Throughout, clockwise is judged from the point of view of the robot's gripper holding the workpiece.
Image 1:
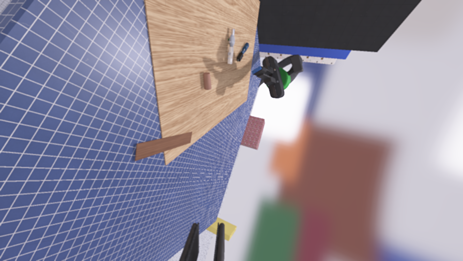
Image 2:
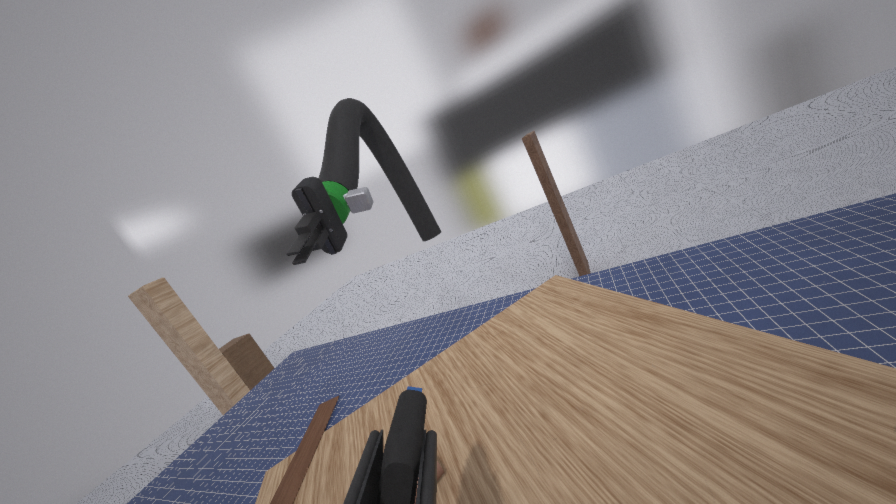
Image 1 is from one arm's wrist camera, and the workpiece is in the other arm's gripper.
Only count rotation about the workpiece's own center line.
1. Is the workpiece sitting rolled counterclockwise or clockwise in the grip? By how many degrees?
8 deg clockwise
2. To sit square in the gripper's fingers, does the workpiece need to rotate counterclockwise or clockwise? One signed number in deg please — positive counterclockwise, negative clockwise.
+8
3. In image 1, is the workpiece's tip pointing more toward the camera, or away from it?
Toward
